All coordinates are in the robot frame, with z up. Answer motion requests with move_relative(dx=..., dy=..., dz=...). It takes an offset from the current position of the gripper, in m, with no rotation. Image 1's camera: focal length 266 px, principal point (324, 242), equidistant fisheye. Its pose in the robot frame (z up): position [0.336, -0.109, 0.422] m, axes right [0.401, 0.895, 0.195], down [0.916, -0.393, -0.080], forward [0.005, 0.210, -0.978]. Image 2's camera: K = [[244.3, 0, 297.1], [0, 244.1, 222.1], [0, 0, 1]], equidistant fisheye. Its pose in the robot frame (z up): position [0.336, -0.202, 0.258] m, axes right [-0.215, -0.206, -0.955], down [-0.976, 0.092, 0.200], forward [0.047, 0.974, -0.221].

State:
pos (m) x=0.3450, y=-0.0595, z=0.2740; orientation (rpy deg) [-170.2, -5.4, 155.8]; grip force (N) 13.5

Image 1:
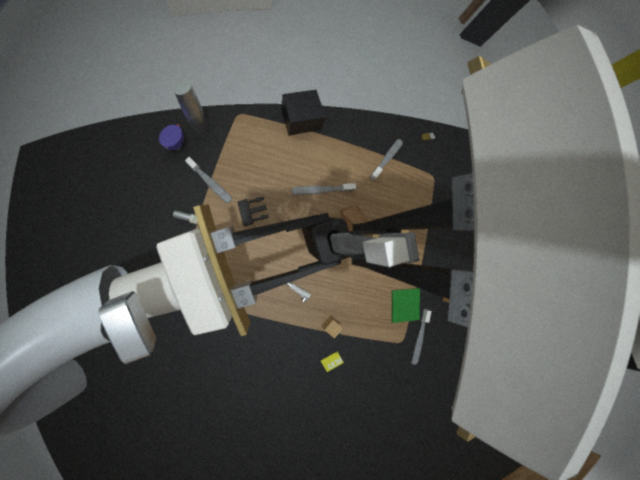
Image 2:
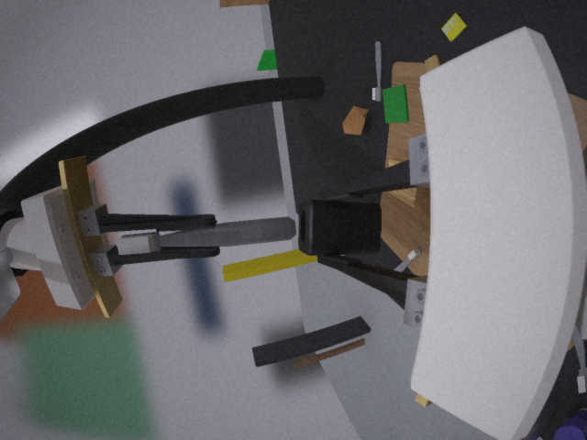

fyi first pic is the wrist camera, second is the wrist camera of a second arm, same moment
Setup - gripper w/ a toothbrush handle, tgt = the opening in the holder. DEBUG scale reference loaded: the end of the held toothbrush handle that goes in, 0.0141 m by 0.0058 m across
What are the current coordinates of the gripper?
x=0.3450, y=-0.0595, z=0.2740
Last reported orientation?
[-170.2, -5.4, 155.8]
